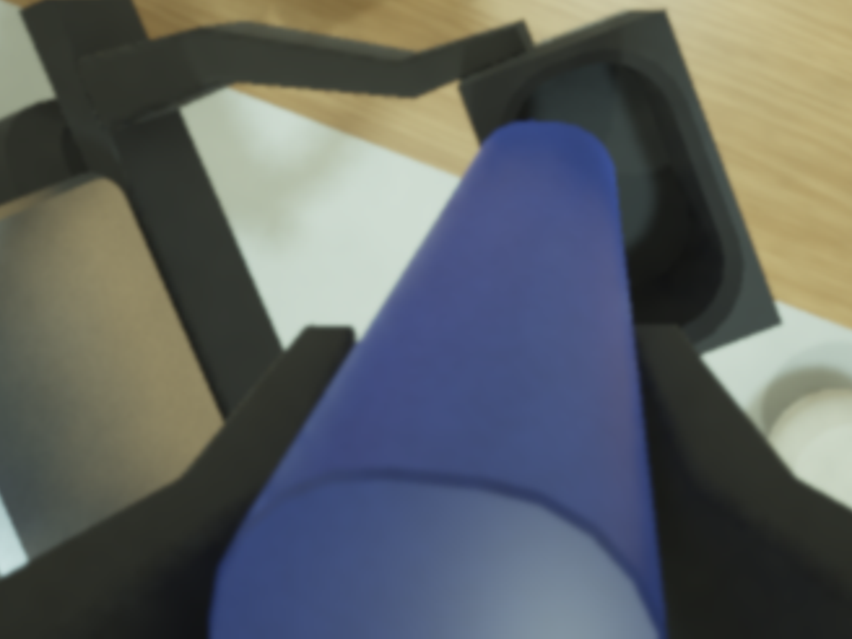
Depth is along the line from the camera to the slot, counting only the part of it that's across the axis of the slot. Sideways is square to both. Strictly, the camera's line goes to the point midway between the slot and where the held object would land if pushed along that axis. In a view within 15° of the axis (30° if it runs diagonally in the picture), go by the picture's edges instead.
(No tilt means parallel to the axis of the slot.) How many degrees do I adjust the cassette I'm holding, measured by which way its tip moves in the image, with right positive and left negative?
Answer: -8.3°
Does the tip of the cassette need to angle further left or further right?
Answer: Further left
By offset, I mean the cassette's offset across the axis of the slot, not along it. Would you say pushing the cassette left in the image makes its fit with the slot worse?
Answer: Yes
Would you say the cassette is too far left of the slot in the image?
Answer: Yes
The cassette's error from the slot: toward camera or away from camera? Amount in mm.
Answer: Away from camera, 0.7 mm.
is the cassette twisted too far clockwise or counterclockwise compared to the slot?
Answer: clockwise
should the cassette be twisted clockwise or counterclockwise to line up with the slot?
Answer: counterclockwise
